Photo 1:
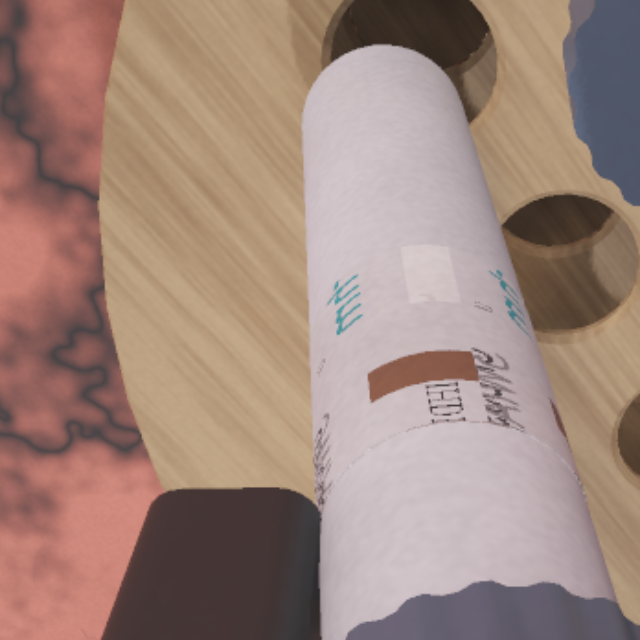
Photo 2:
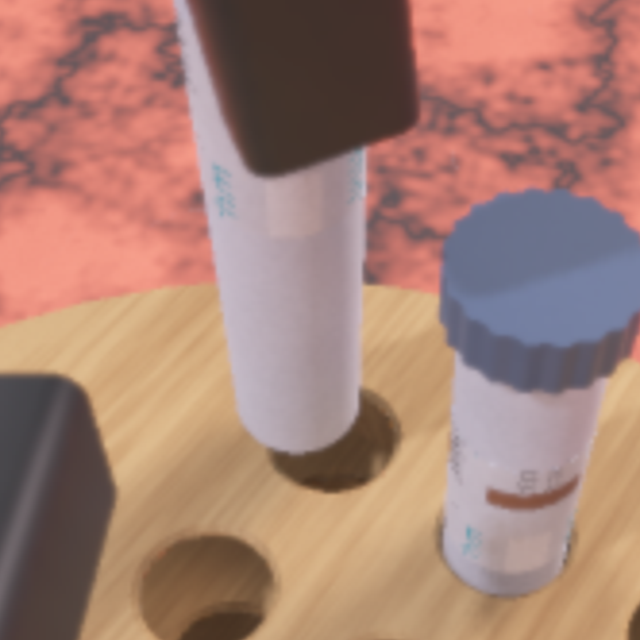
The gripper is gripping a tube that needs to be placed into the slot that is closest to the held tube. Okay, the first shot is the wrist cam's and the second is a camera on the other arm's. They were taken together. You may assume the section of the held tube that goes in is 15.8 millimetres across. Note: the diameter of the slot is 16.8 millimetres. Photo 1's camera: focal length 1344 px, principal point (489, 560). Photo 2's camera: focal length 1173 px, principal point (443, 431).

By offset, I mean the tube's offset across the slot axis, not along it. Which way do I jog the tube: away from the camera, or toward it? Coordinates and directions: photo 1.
toward

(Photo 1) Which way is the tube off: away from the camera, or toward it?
away

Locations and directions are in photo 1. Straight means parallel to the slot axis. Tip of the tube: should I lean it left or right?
Right.

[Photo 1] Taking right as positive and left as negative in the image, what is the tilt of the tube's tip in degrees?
-6.5°

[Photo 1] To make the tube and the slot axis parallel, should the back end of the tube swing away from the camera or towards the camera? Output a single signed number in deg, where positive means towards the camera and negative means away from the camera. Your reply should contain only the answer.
-1.4

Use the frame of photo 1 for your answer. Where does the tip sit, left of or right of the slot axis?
left

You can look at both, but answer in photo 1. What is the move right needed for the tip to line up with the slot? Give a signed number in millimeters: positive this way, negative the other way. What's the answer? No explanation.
2.2
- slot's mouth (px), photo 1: (413, 67)
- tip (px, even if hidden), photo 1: (383, 124)
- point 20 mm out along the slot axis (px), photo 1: (405, 142)
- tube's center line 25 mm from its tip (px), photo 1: (401, 231)
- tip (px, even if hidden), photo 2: (298, 402)
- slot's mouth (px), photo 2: (333, 436)
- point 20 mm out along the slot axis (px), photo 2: (325, 343)
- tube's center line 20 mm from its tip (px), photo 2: (293, 316)
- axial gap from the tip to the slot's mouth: 6.0 mm
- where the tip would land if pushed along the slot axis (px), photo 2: (301, 428)
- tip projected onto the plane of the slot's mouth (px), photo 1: (386, 103)
